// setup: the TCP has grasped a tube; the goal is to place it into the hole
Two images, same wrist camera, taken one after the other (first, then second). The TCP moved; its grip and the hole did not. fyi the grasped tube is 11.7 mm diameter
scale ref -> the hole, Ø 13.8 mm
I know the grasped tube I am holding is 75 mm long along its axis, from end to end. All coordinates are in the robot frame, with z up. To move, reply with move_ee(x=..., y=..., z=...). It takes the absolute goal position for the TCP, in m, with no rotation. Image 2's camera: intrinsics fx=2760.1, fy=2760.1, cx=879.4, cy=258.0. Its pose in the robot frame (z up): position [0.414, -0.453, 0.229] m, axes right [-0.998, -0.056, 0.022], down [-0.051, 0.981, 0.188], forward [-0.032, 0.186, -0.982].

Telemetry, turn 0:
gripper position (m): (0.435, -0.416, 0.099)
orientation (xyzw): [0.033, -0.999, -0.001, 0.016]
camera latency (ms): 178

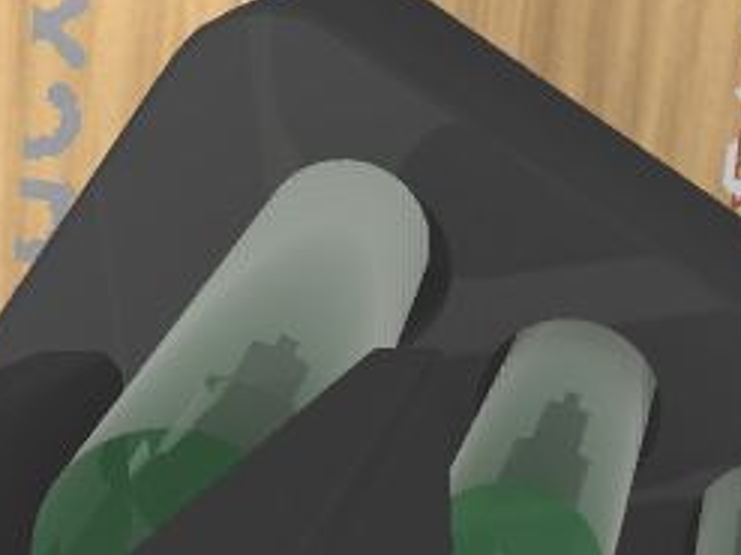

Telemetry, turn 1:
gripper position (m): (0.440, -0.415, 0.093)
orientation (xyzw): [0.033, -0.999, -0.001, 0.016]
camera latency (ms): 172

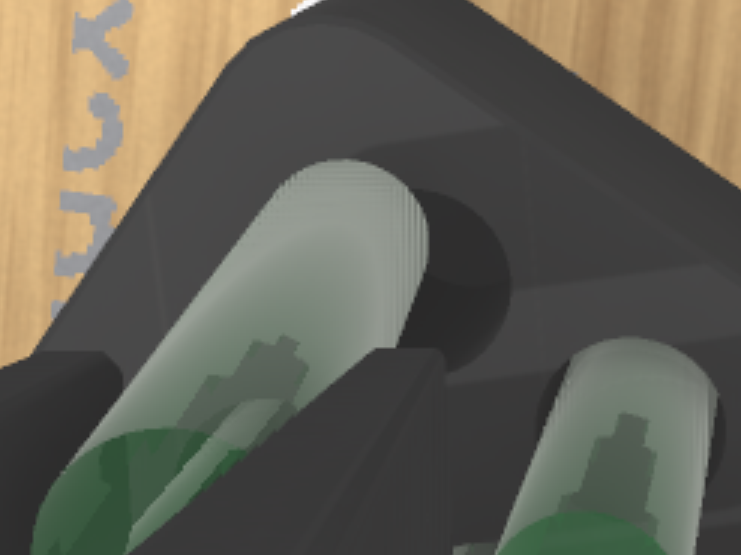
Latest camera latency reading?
172 ms

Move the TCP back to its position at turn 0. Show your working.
Now at (0.440, -0.415, 0.093)
Move by (-0.005, -0.001, 0.006)
x: 0.440 - 0.005 = 0.435
y: -0.415 - 0.001 = -0.416
z: 0.093 + 0.006 = 0.099
Answer: move_ee(x=0.435, y=-0.416, z=0.099)
